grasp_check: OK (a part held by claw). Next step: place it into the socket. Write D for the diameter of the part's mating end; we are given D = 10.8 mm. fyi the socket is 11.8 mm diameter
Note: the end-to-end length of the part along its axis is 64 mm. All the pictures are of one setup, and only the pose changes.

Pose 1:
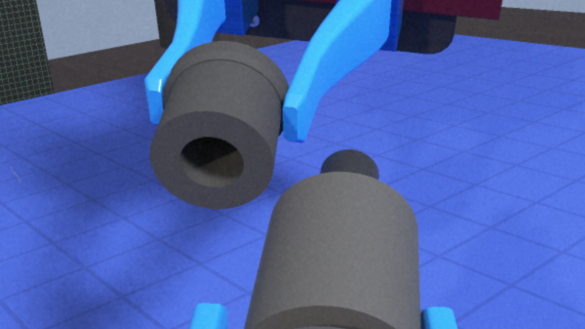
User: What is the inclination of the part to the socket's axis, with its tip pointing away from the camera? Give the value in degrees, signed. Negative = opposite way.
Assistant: +2
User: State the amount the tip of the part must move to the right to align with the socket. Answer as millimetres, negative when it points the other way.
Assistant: -25
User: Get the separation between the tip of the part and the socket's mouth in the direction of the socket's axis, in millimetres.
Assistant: 1

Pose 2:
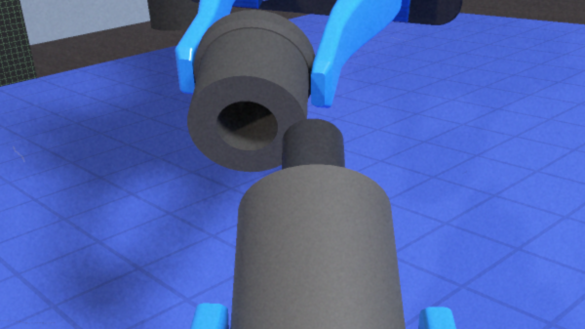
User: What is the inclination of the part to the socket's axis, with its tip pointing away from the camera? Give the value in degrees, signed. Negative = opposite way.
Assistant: -9
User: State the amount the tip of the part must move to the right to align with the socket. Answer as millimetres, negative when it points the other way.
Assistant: -12
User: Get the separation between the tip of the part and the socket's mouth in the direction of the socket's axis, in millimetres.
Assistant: 11

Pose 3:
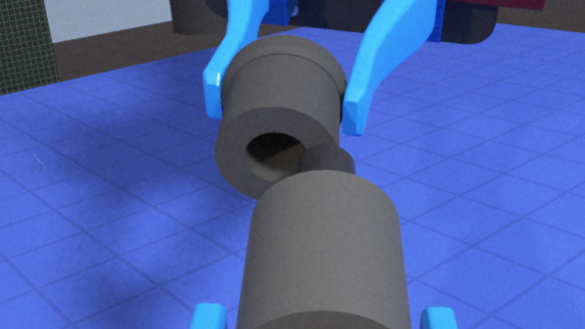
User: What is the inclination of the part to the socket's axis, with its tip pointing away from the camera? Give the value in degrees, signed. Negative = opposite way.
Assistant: +2
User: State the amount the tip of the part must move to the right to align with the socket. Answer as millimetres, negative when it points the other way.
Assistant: -9
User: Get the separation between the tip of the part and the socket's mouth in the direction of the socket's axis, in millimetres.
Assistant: 1
